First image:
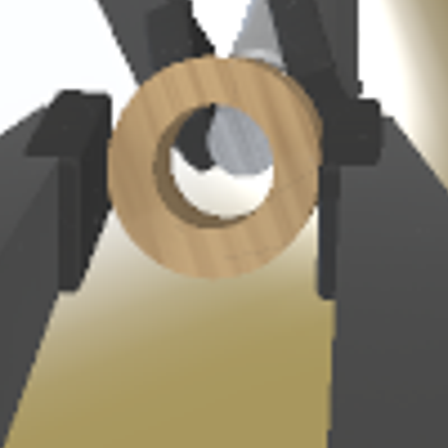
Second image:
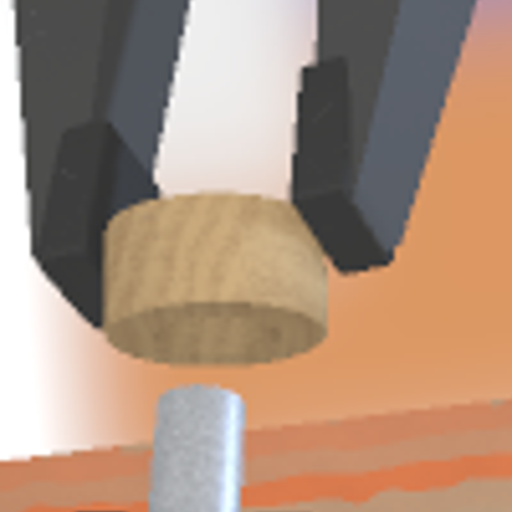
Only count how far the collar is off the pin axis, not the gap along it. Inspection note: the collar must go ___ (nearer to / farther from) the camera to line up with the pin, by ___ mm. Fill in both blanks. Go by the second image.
Farther from, 1.0 mm
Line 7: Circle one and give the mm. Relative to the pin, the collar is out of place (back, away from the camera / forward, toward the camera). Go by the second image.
Forward, toward the camera, 1.0 mm
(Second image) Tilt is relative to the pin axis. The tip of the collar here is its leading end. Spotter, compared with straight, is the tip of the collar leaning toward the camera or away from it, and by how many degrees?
Away from the camera, 13°
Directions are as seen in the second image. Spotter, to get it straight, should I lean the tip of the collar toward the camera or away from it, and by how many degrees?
Toward the camera, 13°
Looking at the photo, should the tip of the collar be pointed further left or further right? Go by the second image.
It should be pointed further left.
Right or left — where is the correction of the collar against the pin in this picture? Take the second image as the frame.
Left
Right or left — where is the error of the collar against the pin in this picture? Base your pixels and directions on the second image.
Right
